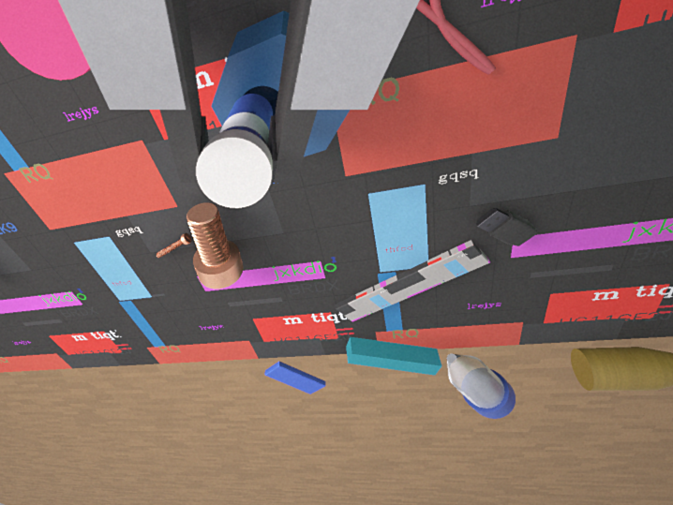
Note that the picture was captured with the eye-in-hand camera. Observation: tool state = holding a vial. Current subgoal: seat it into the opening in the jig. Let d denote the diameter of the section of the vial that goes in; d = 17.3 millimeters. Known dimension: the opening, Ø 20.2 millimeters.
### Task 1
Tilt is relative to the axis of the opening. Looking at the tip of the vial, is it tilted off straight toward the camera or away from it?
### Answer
Away
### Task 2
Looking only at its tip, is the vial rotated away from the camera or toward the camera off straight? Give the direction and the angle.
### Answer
Away from the camera, 13°
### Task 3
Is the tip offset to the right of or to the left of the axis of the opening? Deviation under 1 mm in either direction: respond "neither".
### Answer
Left
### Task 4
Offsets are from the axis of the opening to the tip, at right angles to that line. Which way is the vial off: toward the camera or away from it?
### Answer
Away from the camera, 1.2 mm.
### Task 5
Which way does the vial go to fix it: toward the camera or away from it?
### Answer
Toward the camera, 1.2 mm.
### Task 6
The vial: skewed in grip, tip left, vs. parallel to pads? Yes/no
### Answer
No
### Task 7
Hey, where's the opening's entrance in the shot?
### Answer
(262, 108)
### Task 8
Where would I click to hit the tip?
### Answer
(252, 114)
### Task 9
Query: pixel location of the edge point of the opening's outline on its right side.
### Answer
(285, 112)
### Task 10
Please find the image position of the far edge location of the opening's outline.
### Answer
(258, 129)
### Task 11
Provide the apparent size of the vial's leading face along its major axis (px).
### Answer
37 px
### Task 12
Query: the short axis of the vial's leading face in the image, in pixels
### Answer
36 px
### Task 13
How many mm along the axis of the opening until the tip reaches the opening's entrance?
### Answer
4.2 mm
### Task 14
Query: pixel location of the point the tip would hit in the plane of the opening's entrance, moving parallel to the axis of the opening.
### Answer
(253, 109)
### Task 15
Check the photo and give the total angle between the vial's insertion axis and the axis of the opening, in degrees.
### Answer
13 degrees
